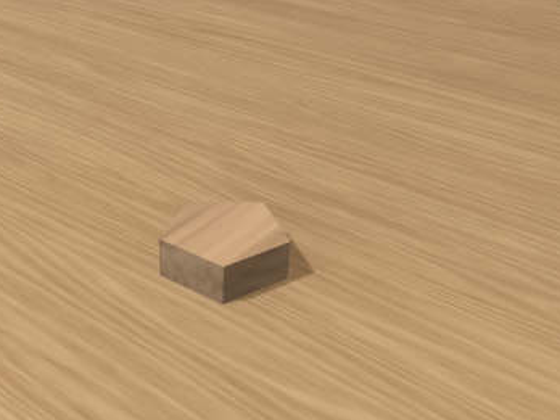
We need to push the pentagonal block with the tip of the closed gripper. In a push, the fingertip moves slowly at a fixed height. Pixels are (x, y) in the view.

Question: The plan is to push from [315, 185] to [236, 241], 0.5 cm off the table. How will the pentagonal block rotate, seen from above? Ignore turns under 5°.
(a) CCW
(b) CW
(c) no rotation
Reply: c

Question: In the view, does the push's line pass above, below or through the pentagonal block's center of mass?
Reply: Through it
